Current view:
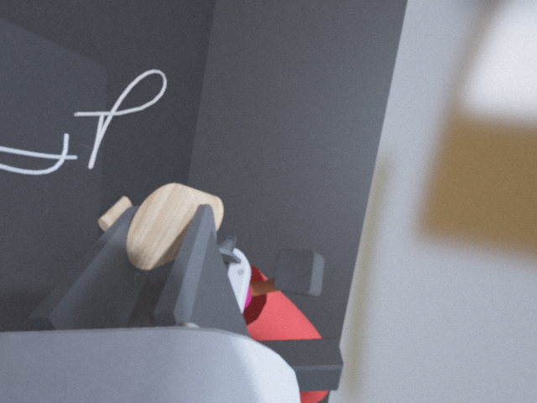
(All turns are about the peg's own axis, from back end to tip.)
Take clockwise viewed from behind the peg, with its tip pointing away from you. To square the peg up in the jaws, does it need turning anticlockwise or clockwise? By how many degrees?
Anticlockwise, 30°

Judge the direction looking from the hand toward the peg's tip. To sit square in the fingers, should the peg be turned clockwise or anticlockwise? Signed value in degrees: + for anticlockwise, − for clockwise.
30

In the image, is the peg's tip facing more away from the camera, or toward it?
Away
